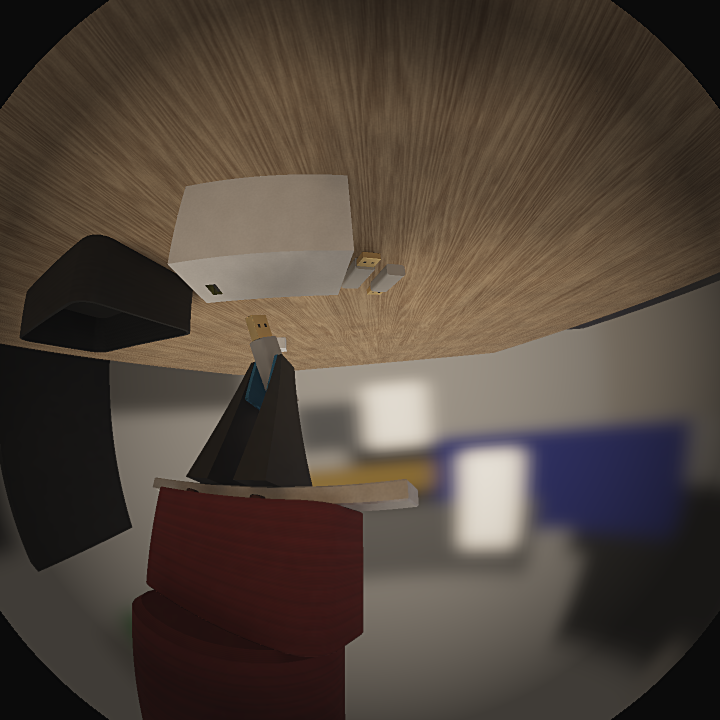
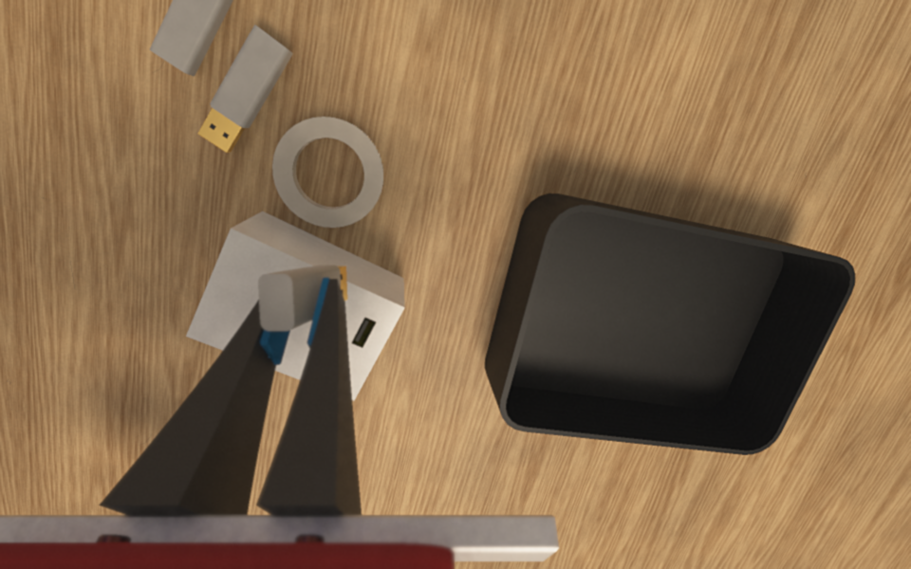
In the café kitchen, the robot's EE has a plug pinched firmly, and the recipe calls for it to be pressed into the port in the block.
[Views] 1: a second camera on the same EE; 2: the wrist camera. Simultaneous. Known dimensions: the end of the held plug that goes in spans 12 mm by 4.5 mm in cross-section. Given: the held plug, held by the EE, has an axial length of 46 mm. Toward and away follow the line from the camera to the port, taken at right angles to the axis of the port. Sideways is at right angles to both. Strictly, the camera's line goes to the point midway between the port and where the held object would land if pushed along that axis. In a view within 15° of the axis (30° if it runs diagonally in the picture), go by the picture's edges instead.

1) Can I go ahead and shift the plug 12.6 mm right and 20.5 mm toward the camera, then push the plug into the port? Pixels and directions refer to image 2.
Not yet. That move goes the wrong way. Swing the plug's rear end 15° right and 9° away from the camera, pivoting on its tip. Roll it 30° clockwise, as seen from its rear end. Move the plug 12.6 mm right and 20.5 mm away from the camera. Then slide it straight in.
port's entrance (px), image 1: (214, 289)
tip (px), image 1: (255, 316)
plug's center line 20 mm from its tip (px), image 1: (268, 355)
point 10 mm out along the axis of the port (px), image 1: (213, 311)
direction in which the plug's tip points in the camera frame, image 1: [-0.33, -0.94, -0.05]
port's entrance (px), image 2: (363, 332)
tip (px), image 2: (341, 283)
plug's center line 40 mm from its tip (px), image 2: (287, 299)
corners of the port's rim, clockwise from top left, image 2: (364, 316), (376, 321), (362, 348), (350, 343)
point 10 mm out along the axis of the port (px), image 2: (361, 344)
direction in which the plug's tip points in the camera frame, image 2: [0.09, -0.10, 0.99]
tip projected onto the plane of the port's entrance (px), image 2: (344, 275)
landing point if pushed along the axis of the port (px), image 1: (255, 299)
